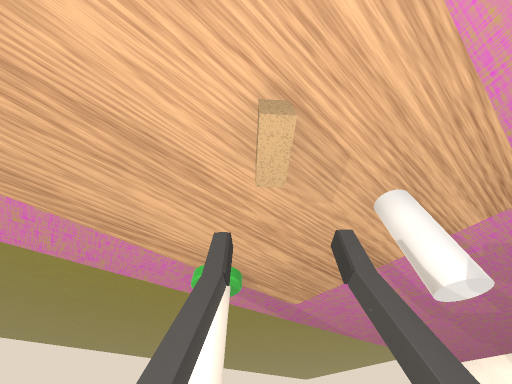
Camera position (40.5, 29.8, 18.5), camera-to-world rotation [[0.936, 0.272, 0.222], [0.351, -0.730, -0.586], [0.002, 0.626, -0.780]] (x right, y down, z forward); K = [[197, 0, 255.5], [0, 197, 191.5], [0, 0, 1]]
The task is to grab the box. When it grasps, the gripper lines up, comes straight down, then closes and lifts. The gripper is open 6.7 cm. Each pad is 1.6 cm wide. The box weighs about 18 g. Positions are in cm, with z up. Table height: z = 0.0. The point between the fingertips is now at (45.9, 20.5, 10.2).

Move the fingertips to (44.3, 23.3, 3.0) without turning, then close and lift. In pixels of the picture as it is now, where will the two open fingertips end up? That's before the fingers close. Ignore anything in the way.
(231, 147) and (310, 145)

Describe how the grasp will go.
It's held firmly, and lifts cleanly.
